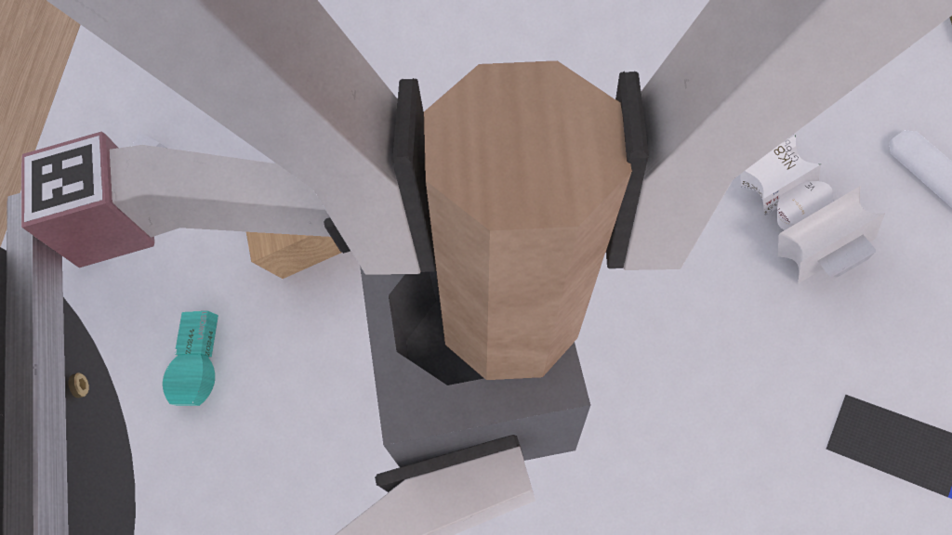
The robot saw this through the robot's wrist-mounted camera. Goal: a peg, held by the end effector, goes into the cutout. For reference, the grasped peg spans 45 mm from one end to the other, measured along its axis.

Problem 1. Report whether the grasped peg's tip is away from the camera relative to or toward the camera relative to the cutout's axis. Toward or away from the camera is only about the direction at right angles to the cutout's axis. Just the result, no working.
Toward

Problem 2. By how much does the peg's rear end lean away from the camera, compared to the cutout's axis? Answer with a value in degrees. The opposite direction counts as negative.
0

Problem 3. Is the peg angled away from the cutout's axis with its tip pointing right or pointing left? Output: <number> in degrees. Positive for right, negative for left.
-3

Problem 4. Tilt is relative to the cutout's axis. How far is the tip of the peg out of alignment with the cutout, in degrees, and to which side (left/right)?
3 degrees, left

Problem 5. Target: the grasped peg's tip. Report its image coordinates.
[509, 316]

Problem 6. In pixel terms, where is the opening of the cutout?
[465, 309]

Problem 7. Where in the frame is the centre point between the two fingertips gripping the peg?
[520, 233]

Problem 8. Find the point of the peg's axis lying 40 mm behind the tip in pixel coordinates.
[522, 171]

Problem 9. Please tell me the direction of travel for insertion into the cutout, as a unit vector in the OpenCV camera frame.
[0.05, 0.43, 0.90]

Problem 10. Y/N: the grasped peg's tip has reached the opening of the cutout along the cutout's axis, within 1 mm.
Yes

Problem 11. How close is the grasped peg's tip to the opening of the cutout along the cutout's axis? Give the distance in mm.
0.6 mm

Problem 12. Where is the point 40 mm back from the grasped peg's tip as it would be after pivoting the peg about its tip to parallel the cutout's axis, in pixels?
[506, 174]

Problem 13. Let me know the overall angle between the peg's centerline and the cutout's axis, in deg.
3°
